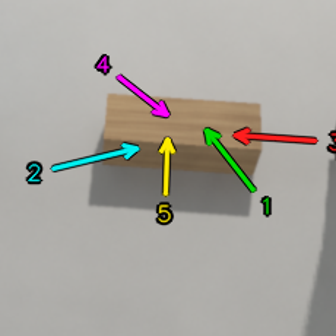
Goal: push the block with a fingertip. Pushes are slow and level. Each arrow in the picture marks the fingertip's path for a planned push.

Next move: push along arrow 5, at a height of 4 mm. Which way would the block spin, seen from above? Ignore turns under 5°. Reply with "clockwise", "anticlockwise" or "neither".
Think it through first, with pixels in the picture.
The push goes from (165, 194) to (167, 139).
In the picture, it goes mostly up.
The center of mass is at (180, 134). Projected to the push's height, it's at (179, 142).
The push's line passes left of the center of mass.
Pushing up, left of the center of mass, turns it clockwise.
Answer: clockwise
